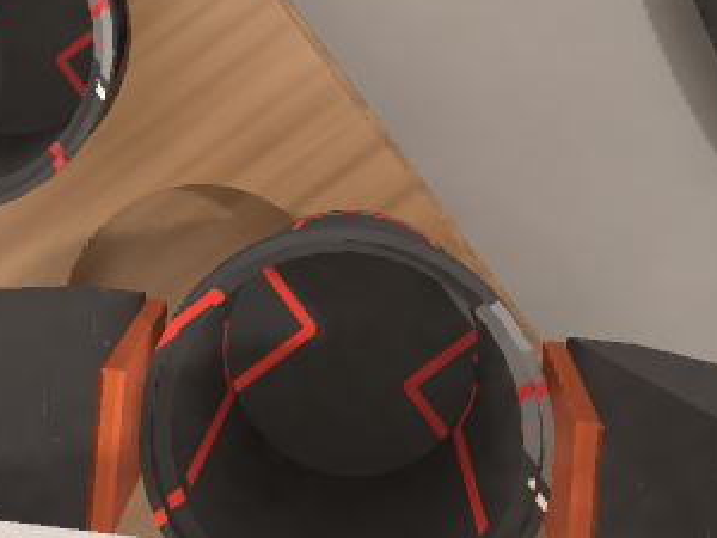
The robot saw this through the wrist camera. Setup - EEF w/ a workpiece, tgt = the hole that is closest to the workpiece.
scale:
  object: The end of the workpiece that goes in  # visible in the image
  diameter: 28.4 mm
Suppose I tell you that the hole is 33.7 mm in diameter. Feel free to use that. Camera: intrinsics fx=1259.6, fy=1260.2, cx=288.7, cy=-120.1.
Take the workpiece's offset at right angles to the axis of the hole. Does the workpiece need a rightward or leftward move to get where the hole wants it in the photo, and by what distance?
Leftward, 16.3 mm
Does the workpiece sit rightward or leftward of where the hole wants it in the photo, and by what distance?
Rightward, 16.3 mm
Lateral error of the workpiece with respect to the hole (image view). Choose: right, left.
Right
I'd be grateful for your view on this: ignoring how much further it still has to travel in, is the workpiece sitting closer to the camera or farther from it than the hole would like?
closer
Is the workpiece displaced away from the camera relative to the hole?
No
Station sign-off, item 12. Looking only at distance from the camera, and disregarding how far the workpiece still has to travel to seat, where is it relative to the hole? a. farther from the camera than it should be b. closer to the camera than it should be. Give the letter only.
b
